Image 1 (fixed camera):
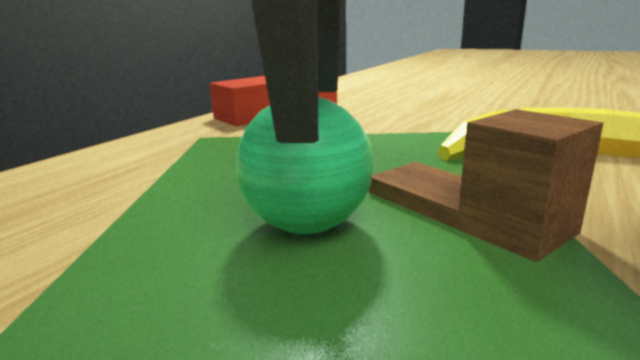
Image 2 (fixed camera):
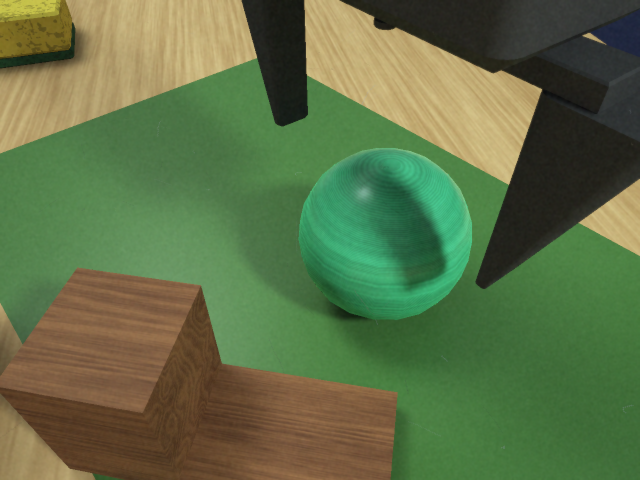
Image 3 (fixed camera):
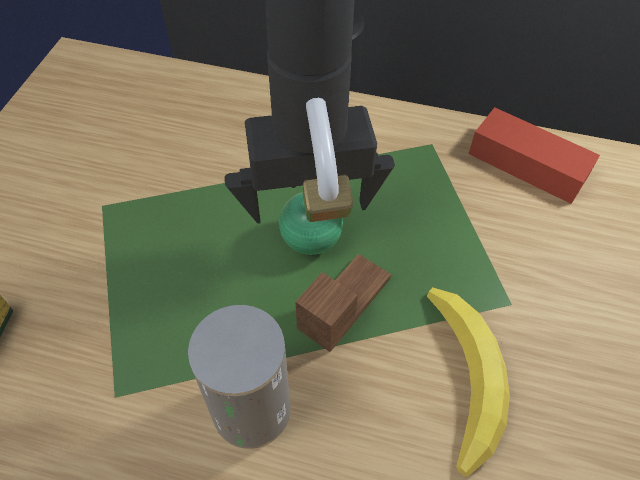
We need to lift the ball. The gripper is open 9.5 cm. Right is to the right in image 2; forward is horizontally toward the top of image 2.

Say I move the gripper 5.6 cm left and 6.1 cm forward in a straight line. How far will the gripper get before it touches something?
About 3.0 cm
